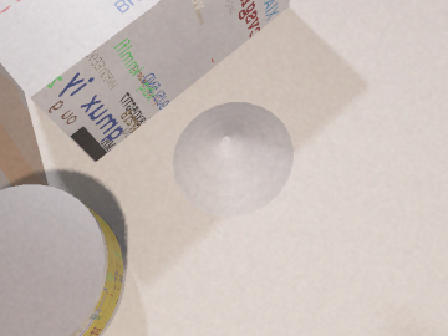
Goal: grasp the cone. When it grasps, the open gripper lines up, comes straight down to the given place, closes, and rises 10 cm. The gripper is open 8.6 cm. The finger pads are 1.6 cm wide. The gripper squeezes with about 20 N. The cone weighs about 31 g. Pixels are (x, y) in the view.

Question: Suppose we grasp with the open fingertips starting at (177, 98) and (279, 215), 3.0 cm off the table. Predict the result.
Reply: The fingers miss it, and close on air.
